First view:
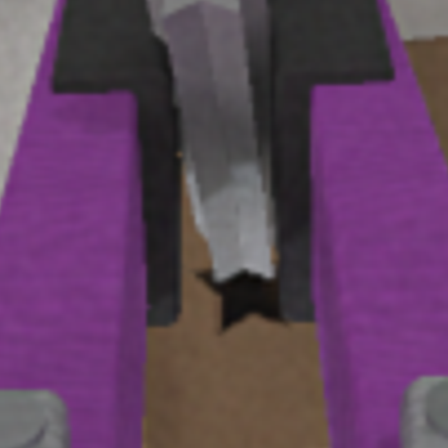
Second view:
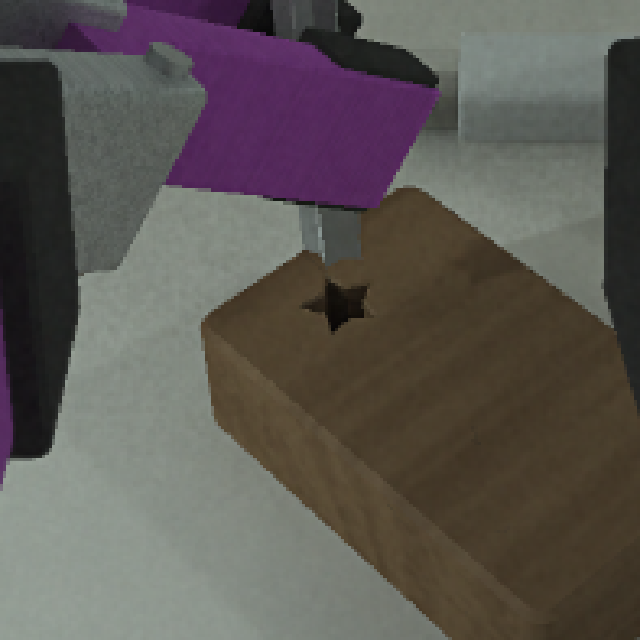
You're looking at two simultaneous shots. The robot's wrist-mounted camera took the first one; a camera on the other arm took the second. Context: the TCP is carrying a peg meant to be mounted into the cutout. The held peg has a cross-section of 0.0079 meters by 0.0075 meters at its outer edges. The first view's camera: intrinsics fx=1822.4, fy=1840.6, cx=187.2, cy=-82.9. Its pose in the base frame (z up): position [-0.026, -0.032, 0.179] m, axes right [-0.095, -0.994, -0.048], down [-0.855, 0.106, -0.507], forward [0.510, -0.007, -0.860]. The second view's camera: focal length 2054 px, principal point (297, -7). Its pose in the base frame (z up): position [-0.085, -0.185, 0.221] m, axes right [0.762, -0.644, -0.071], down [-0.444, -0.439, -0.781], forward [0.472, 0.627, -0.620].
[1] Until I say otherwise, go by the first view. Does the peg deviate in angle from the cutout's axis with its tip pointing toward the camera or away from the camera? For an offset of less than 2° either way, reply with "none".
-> none
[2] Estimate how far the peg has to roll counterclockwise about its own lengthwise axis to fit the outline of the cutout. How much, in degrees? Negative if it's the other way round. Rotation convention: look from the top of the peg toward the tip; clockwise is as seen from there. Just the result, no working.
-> 4
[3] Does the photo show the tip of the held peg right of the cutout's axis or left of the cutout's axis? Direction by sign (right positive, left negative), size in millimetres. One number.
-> 0
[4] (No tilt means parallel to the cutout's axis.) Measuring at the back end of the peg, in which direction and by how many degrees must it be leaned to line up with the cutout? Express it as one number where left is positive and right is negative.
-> -2°
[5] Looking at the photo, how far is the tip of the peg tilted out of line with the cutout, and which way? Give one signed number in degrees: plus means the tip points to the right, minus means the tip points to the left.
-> 2°
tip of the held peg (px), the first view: (243, 242)
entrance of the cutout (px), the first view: (248, 282)
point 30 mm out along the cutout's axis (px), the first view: (241, 150)
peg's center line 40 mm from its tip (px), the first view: (210, 34)
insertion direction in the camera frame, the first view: [0.05, 0.51, 0.86]
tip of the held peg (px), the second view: (335, 246)
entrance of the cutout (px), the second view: (341, 302)
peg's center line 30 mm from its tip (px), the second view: (314, 68)
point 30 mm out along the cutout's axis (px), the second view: (327, 135)
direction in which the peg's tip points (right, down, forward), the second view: [0.10, 0.79, 0.60]
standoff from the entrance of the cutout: 10 mm
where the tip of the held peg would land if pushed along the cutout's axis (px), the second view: (340, 301)
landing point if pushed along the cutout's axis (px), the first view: (245, 283)
